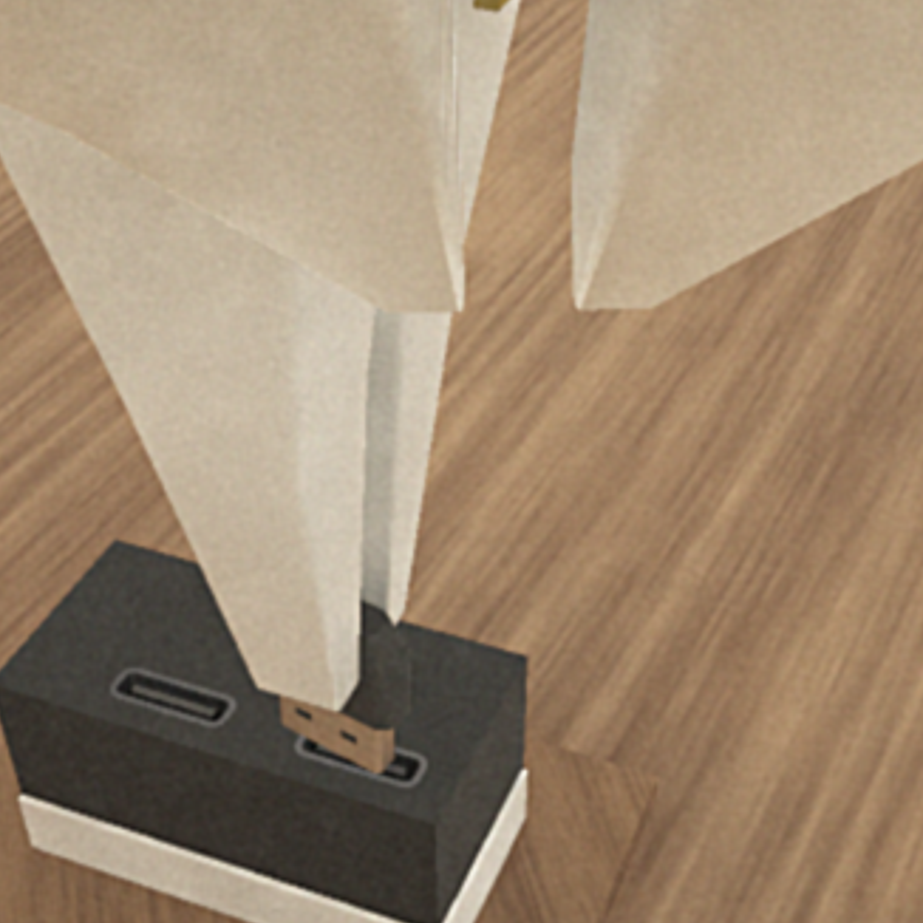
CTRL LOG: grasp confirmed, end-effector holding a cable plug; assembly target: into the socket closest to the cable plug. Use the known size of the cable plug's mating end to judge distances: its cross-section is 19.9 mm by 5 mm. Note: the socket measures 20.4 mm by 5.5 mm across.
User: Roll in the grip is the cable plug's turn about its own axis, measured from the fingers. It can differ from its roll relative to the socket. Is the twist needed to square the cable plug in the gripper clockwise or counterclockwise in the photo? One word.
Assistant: counterclockwise
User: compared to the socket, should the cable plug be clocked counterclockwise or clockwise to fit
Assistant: counterclockwise
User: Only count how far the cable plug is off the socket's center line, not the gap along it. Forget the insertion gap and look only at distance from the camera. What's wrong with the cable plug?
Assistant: Too close to the camera.
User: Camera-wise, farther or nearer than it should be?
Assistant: Nearer
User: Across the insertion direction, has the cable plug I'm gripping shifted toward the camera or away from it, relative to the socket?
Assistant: It has shifted toward the camera.
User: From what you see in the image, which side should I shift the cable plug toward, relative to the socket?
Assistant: The right
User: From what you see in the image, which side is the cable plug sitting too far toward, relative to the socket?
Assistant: The left
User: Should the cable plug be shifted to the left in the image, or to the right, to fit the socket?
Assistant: It should be shifted to the right.
